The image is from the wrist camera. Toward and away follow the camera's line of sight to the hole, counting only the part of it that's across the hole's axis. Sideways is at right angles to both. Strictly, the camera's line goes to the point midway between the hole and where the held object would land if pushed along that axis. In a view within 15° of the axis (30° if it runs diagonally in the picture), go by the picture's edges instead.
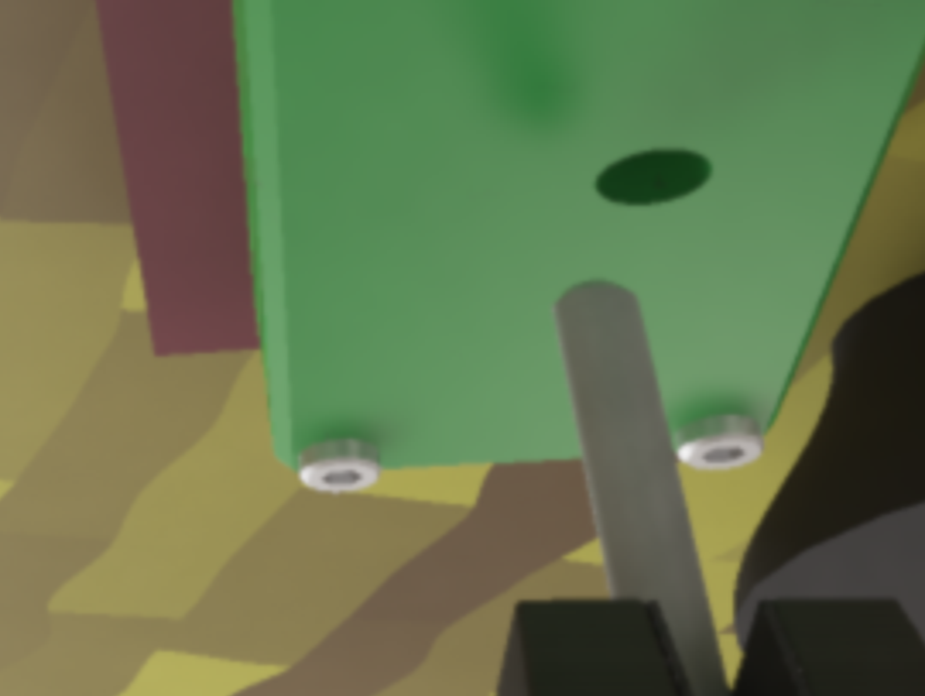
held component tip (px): [592, 292]
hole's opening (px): [653, 177]
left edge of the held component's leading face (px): [564, 296]
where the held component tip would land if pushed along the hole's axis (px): [571, 203]
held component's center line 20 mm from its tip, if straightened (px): [663, 591]

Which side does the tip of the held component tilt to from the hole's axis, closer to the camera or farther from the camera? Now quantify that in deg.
0°

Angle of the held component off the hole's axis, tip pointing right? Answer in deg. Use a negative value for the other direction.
1

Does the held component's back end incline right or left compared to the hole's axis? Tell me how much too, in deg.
left, 1°

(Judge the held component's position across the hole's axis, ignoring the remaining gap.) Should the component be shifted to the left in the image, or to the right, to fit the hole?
It should be shifted to the right.

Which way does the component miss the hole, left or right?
left

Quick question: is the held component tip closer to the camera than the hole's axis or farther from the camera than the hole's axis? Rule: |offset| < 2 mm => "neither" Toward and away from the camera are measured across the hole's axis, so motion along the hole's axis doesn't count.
neither

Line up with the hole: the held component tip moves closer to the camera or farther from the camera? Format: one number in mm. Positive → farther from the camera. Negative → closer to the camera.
-1.5
